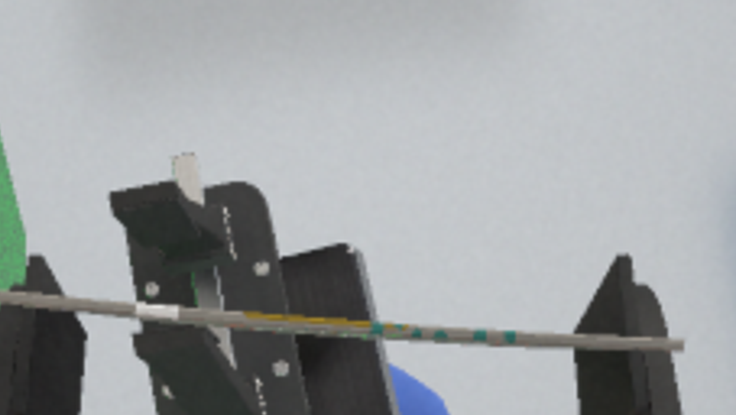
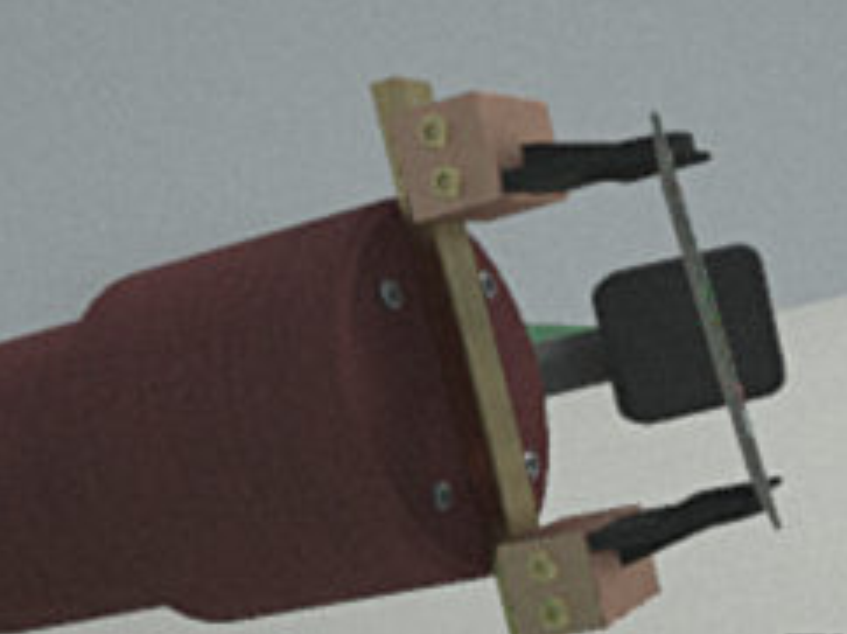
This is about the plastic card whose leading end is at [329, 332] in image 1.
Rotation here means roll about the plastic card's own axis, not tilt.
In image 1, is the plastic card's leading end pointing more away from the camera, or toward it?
Away

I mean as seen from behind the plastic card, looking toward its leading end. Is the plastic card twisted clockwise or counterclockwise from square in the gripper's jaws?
Clockwise
